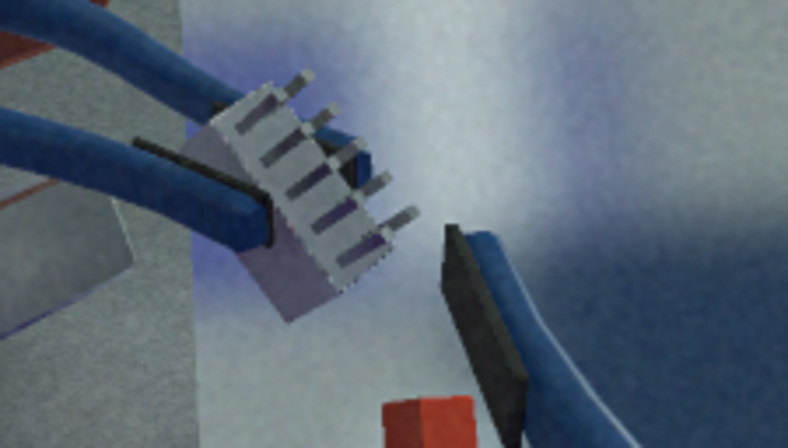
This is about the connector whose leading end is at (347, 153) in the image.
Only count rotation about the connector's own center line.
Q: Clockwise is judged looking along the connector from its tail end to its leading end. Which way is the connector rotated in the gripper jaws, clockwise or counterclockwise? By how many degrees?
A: clockwise, 8 degrees

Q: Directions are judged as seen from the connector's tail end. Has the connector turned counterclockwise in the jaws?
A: no

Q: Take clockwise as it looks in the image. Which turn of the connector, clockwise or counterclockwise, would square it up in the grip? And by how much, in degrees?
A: clockwise, 8 degrees
